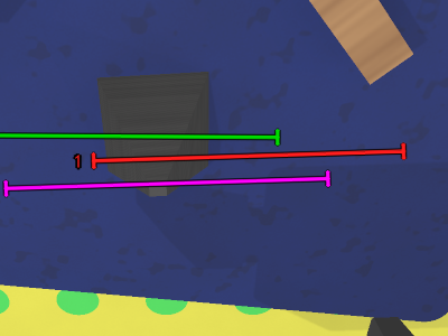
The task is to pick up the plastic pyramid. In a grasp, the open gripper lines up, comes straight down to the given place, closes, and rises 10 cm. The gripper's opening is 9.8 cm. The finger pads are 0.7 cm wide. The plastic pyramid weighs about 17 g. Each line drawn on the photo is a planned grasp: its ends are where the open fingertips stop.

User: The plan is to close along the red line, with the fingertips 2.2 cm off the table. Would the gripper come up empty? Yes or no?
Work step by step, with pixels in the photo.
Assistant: Open fingertips: [93, 160] and [403, 151]
Way in: clear.
The fingers overlap it by 1.6 cm from their tips.
Width at the pads: 1.7 cm
Once gripped, the pads press on it about 25° from head-on.
Weight: about 17 g
Center of mass: [156, 141], 0.1 cm horizontally from the middle of where it's gripped
The pads can hold that.
Answer: No
